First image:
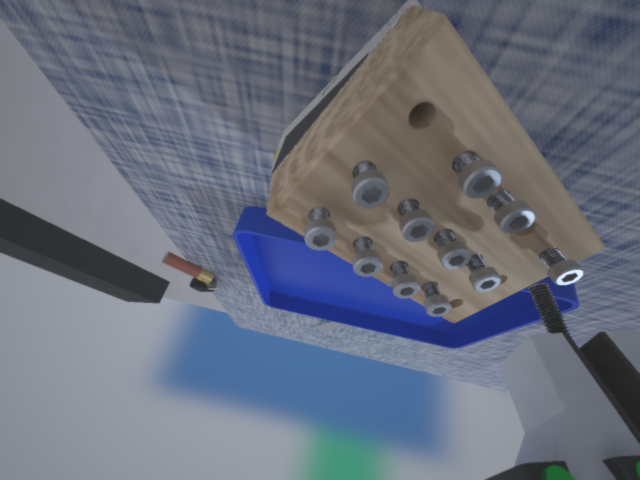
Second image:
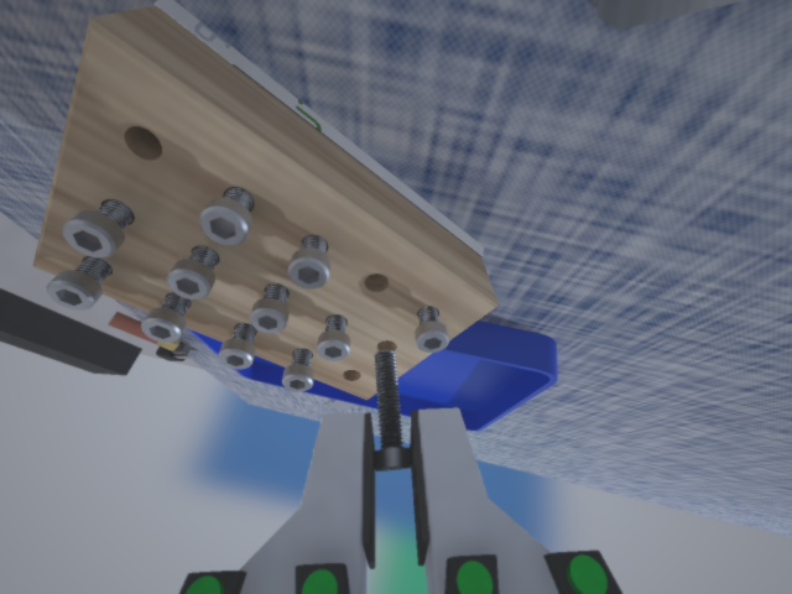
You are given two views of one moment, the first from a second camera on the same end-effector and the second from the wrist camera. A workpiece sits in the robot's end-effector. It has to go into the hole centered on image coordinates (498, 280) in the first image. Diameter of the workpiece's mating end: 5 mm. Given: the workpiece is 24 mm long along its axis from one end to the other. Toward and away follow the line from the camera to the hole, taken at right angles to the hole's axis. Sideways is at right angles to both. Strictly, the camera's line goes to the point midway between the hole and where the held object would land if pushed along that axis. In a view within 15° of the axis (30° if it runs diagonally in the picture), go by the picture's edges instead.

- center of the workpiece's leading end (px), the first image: [537, 285]
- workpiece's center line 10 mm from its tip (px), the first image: [553, 322]
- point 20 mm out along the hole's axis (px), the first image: [532, 334]
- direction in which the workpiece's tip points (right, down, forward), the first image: [-0.09, -0.89, 0.46]
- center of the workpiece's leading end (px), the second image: [384, 353]
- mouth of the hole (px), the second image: [386, 347]
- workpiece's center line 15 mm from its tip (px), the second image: [390, 423]
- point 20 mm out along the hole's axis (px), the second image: [388, 414]
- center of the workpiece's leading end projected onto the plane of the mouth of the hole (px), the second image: [383, 314]
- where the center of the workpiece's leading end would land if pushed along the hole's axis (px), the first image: [513, 254]

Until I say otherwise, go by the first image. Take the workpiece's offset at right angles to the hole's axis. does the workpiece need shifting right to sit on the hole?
no

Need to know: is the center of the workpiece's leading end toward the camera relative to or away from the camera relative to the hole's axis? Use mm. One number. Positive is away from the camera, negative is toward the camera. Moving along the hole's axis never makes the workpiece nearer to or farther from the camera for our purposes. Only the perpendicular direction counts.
-10

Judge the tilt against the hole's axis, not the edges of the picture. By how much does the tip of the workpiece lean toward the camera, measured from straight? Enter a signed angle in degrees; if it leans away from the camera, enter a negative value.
17°

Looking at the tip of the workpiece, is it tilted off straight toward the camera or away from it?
Toward

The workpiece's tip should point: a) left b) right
a

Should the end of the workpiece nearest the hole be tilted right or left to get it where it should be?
left

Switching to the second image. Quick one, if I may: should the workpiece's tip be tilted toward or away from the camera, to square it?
Away

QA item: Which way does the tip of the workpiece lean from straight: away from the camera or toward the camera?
The tip leans 20° toward the camera.
